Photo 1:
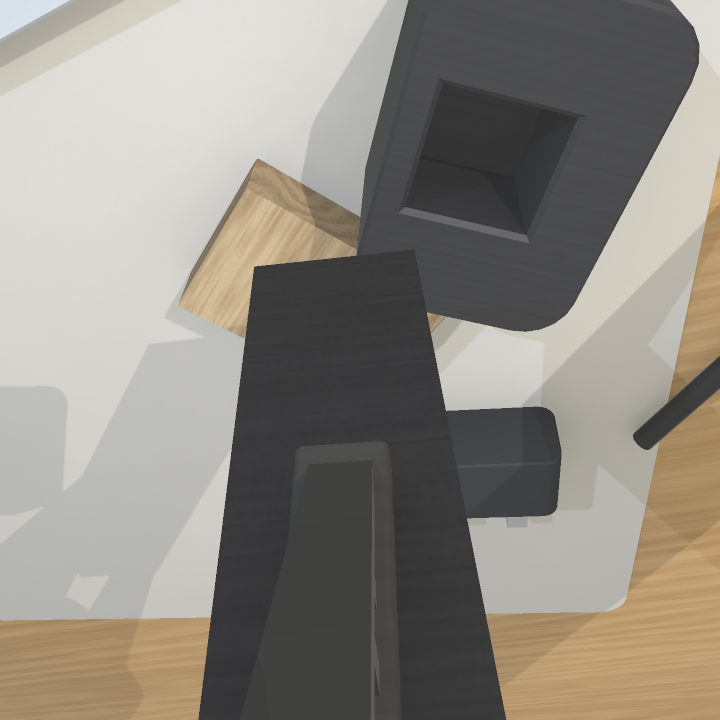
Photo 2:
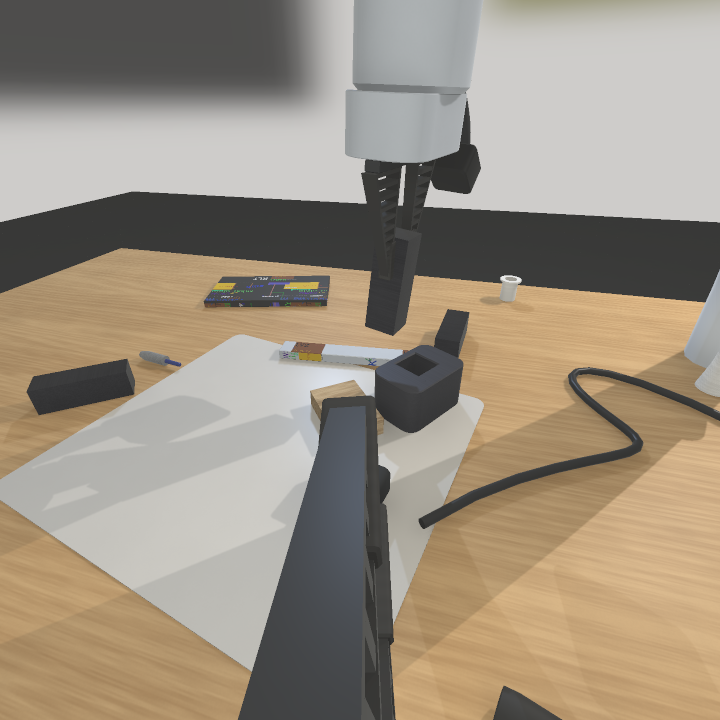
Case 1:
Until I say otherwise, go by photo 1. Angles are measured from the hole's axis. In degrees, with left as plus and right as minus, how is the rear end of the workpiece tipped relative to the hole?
-6°
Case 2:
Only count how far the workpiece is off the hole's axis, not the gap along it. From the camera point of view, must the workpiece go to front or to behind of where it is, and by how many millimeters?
To front, 9 mm
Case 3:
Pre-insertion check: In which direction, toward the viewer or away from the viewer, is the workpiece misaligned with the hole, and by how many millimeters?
Away from the viewer, 9 mm
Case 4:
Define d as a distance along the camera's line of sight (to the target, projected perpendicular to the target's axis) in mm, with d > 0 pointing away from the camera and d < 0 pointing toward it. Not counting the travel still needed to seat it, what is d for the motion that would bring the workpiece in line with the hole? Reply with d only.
-9
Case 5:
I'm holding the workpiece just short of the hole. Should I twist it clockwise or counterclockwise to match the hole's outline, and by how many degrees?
Clockwise, 18 degrees.
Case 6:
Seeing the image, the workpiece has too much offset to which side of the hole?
The left
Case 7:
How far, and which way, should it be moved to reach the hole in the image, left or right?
24 mm right
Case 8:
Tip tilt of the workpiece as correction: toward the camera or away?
As correction, the tip should be tilted 2° toward the camera.
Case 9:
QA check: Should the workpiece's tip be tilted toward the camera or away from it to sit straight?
The tip should be tilted 2° toward the camera.
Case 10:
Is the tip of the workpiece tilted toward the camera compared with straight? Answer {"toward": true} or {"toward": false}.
{"toward": false}
